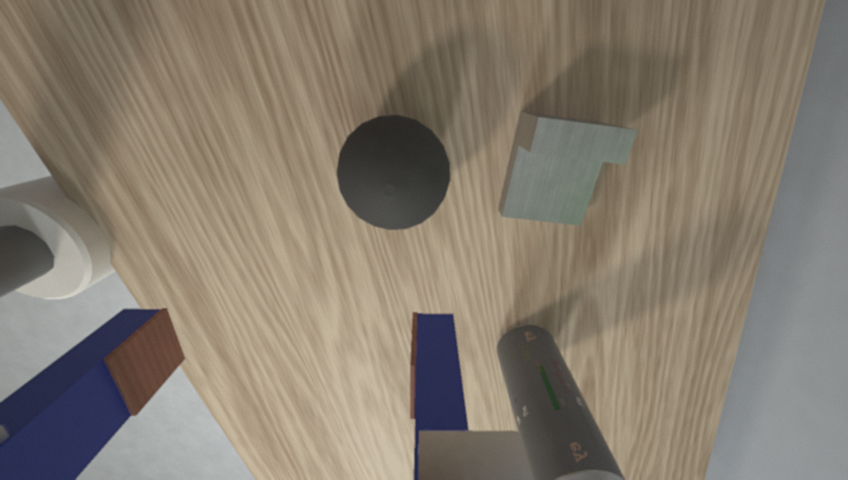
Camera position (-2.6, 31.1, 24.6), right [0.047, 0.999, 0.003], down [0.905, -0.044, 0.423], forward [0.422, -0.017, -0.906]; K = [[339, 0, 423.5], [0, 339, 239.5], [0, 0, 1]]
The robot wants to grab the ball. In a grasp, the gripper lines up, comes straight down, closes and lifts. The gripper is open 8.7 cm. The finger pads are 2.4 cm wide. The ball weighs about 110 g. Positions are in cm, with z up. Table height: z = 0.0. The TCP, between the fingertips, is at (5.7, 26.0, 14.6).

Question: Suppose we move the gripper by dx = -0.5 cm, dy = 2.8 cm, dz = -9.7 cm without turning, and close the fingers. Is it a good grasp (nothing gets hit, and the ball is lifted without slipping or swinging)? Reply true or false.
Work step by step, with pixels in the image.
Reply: Open fingertips: (320, 221) and (460, 223)
Their height above the table: 4.9 cm
Way in: clear.
The fingers overlap it by 1.7 cm from their tips.
They meet a corner or a slope.
That's too steep for friction to hold.
Answer: false

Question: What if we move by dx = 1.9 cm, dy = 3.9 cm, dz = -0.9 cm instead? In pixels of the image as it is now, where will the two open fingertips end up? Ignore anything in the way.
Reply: (300, 351) and (508, 354)

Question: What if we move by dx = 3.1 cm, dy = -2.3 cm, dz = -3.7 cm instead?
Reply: (202, 335) and (373, 338)

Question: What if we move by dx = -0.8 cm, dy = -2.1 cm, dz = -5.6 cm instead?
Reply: (201, 250) and (372, 253)

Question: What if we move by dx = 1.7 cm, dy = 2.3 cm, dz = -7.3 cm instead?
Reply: (307, 271) and (456, 274)

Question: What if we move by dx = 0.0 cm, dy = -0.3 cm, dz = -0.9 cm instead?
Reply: (185, 318) and (405, 322)

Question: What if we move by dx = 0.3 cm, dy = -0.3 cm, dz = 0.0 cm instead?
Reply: (172, 339) and (405, 342)

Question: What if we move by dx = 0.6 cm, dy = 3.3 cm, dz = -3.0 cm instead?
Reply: (296, 297) and (486, 300)
